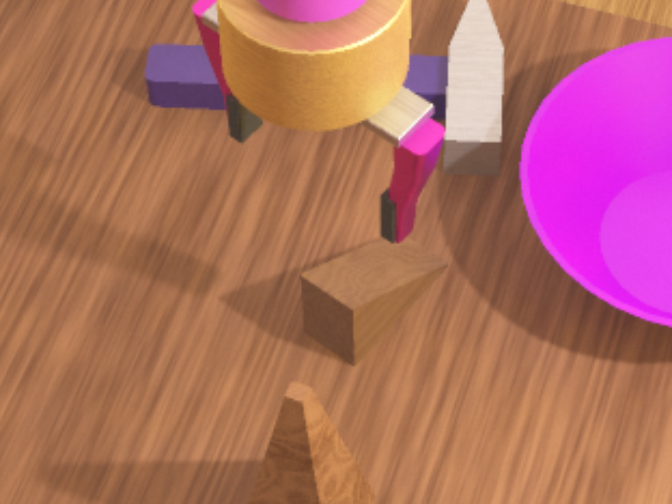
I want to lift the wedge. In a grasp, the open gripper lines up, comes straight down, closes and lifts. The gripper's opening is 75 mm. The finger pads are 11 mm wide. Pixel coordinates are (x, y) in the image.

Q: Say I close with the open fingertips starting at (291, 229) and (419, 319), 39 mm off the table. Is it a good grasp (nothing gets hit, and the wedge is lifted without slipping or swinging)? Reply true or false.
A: false
